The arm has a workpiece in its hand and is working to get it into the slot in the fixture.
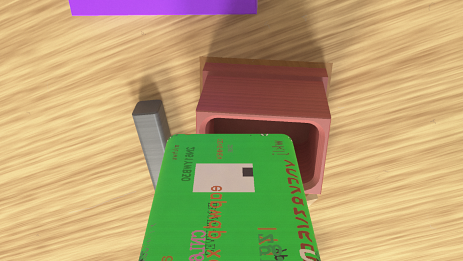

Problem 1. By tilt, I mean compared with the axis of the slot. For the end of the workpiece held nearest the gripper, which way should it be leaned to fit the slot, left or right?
left
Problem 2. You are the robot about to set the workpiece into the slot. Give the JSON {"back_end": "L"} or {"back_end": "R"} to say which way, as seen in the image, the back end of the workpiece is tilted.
{"back_end": "R"}
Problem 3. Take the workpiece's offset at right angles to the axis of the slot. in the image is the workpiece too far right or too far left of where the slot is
too far left
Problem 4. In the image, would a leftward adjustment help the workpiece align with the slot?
No
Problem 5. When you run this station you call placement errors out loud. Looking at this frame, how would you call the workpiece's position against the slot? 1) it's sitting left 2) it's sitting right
1
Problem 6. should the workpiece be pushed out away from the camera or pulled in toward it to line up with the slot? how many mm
pushed out away from the camera, 6.6 mm
